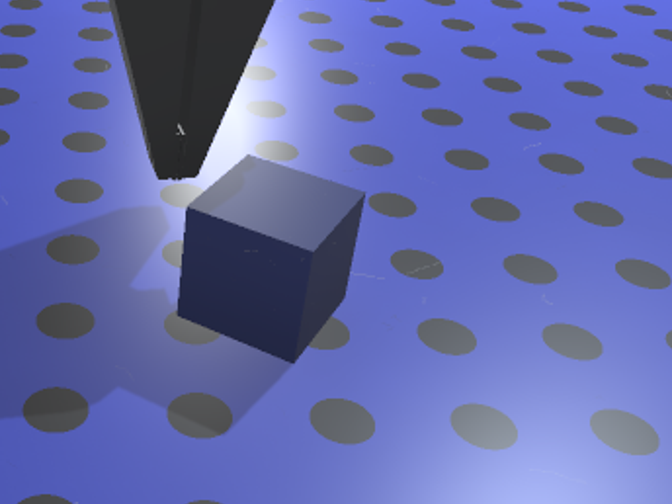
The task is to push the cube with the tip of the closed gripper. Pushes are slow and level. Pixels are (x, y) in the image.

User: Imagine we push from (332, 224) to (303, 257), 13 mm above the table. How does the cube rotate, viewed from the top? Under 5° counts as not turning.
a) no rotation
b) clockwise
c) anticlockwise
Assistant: b
